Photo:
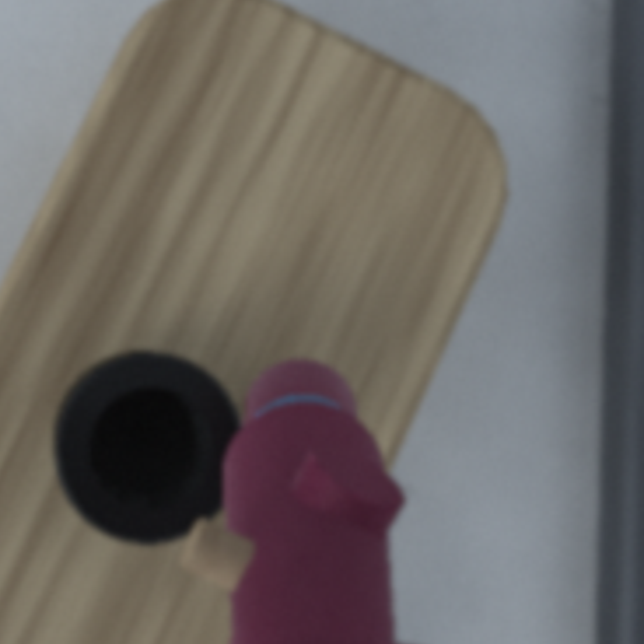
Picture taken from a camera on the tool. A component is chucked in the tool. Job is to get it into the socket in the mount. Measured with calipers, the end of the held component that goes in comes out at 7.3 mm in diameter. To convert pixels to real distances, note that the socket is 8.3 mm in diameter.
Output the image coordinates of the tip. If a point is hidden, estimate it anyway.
(300, 409)

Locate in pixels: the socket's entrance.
(150, 448)

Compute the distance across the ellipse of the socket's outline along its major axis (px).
125 px

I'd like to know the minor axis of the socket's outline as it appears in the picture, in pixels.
121 px

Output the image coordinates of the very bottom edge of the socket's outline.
(150, 510)

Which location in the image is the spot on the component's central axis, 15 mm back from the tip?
(306, 512)

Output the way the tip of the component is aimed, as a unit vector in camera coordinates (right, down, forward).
[0.01, -0.22, 0.97]

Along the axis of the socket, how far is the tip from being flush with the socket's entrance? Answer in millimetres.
Unclear when looking along the axis: about 3 to 14 mm. A side view would settle it.

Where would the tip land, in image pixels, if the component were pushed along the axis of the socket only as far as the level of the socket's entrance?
(286, 406)

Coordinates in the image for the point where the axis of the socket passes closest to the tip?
(157, 454)

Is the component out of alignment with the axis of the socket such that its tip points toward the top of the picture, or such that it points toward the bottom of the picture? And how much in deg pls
Up, 19°

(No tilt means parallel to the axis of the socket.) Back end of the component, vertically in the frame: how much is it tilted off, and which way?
19°, down

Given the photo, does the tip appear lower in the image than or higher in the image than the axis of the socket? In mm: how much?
Higher, 2.8 mm

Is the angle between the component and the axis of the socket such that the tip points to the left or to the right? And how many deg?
Right, 8°

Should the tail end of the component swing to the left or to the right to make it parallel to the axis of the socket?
Right
